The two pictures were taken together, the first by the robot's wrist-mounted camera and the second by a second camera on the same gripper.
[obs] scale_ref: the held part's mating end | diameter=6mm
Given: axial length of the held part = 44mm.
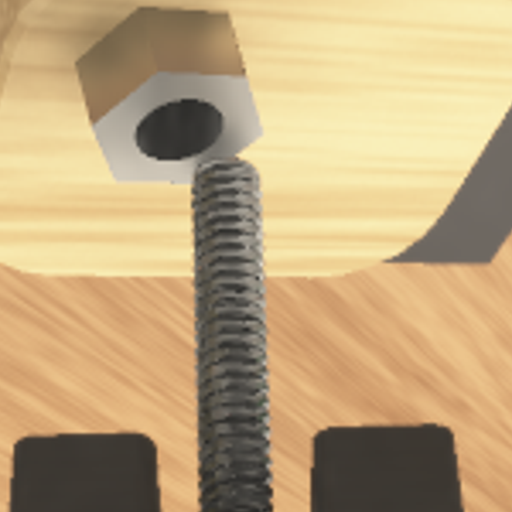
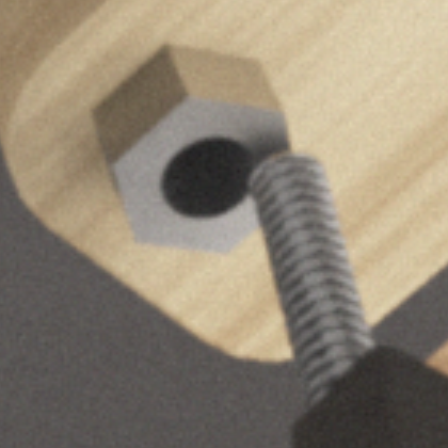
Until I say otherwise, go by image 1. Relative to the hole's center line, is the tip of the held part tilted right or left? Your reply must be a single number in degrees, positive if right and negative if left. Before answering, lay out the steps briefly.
Tip at [226, 176]
30 mm back along its center line: [235, 494]
If it were straight, that would be at [313, 482]
The difference has a component of 78.3 px left
At about 12.95 px/mm, that's 78.3 / 12.95 = 6.0 mm
Its rear end leans asin(6.0 / 30) = 12° that way, so its tip points right
Answer: 12
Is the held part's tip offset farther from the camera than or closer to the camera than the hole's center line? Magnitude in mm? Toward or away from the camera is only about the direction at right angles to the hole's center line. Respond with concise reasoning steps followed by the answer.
Image 1: tip at [226, 176], hole at [179, 130]
Image 2: tip at [286, 176], hole at [209, 178]
Let g be the gap along the axis, d the offset away from image 1's camera, and s the offset to the right in image 1
s ≈ 2.7 mm
In image 1 it looks 4.6 mm out along the axis: 0.78 g + 0.63 d - 0.01 s = 4.6
In image 2 it looks 5.3 mm across the axis (right is positive): 0.75 d + 0.66 s = 5.3
Solving: g = 2.1 mm, d = 4.7 mm
Answer: Farther, 4.7 mm
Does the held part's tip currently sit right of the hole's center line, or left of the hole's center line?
Right
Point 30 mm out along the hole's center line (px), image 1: [264, 440]
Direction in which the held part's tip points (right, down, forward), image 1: [-0.04, -0.91, 0.41]
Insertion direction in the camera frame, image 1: [-0.24, -0.88, 0.41]
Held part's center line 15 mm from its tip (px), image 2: [328, 334]
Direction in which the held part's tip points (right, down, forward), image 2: [-0.23, -0.85, 0.48]
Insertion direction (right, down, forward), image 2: [-0.33, -0.72, 0.61]
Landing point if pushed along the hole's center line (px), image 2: [278, 159]
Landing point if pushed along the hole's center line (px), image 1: [220, 156]
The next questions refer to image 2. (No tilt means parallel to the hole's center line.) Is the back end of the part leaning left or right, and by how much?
Left, 8°
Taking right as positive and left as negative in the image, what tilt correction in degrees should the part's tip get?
-8°
